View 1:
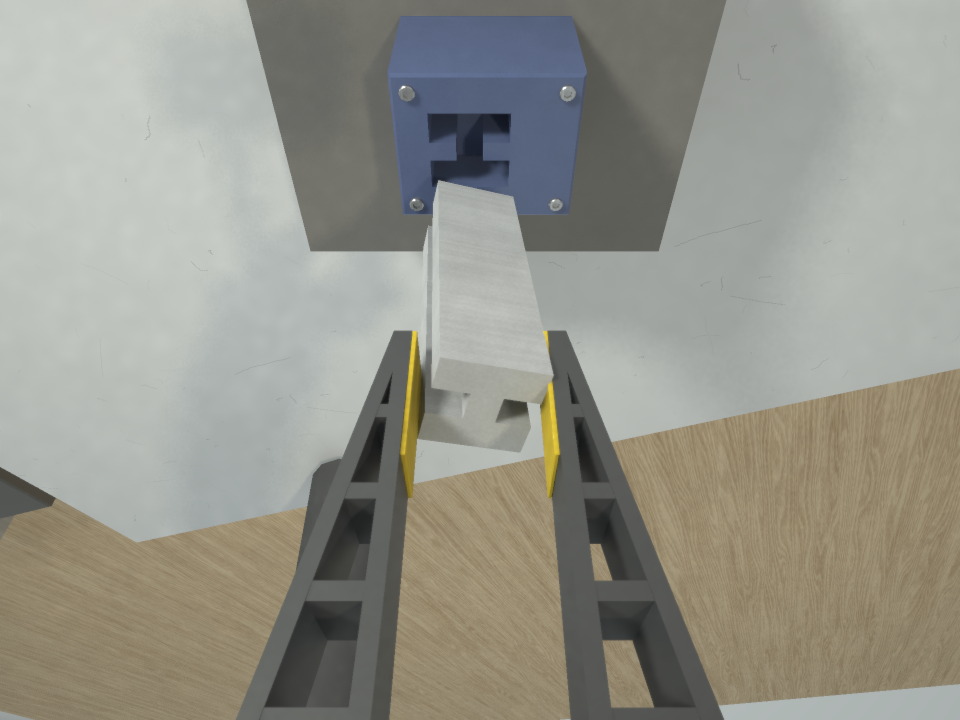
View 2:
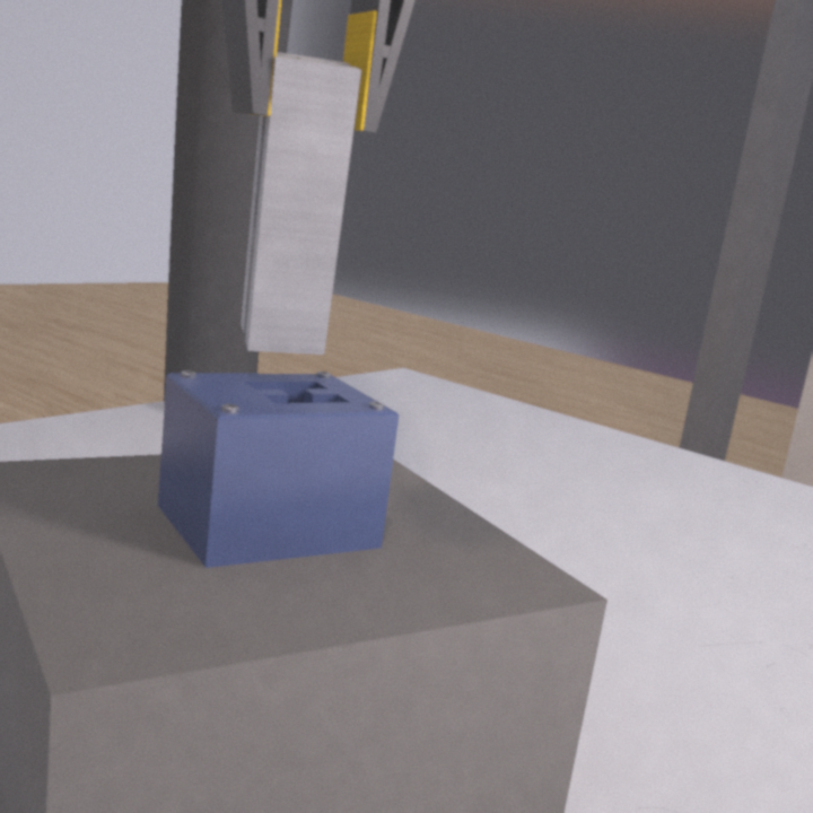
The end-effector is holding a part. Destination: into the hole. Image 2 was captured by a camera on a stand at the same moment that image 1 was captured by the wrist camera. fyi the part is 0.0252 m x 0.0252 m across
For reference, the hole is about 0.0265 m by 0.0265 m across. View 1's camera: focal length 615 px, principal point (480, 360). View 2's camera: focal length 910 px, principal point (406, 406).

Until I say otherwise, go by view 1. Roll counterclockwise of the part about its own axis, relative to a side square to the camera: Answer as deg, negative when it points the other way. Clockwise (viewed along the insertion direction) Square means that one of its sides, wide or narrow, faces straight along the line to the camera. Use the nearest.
-18

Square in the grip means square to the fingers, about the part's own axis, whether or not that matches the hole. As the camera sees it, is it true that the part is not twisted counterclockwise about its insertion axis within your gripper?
Yes

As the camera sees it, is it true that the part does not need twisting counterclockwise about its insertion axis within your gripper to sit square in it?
No

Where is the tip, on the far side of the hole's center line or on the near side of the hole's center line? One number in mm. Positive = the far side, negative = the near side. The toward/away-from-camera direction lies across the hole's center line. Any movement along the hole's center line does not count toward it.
18

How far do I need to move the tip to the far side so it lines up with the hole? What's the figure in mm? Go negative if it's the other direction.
-18

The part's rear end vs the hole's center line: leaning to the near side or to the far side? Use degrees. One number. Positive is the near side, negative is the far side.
9

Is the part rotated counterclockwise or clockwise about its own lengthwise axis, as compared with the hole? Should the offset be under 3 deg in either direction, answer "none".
clockwise
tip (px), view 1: (467, 223)
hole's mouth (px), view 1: (469, 151)
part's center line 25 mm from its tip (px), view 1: (470, 260)
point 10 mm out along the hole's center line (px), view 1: (469, 168)
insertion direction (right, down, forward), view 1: [0.00, -0.74, 0.67]
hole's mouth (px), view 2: (296, 391)
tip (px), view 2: (281, 339)
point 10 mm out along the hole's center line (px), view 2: (300, 362)
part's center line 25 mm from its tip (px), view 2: (289, 268)
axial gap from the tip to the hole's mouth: 14 mm
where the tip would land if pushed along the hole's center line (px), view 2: (277, 377)
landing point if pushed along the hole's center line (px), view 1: (467, 200)

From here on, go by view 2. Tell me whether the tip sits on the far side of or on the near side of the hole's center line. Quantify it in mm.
17 mm to the far side

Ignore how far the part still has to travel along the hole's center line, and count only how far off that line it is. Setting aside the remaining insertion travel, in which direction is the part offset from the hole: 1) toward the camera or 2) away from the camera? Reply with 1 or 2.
2
